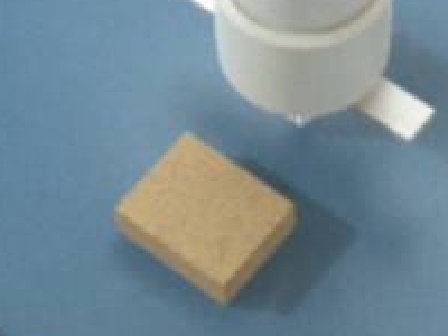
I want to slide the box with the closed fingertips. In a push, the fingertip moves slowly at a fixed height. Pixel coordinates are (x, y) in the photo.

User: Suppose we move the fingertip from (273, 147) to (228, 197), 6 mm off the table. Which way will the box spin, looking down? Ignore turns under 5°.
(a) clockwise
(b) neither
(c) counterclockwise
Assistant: b
